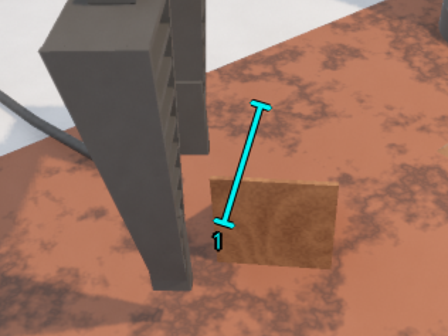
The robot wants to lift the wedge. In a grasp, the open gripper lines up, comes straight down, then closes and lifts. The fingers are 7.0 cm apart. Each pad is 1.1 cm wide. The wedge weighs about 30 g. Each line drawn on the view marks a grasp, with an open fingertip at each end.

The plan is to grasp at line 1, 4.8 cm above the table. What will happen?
The fingers miss it, and close on air.
